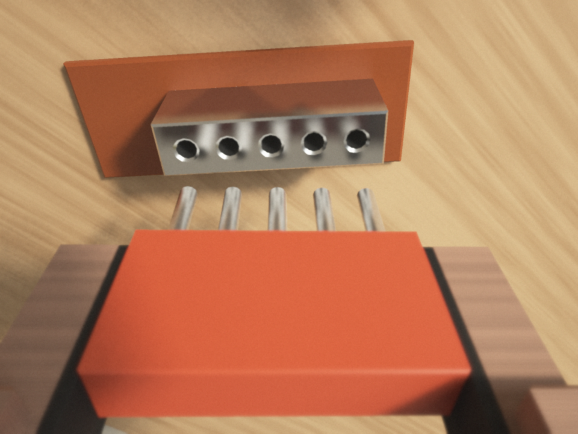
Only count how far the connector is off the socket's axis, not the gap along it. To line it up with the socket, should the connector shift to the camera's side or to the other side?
the camera's side
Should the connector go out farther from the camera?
No
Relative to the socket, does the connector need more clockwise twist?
No.
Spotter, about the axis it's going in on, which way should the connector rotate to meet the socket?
Counterclockwise
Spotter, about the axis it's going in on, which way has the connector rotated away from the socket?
Clockwise
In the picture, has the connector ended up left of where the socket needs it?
No
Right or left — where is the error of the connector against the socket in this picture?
Right
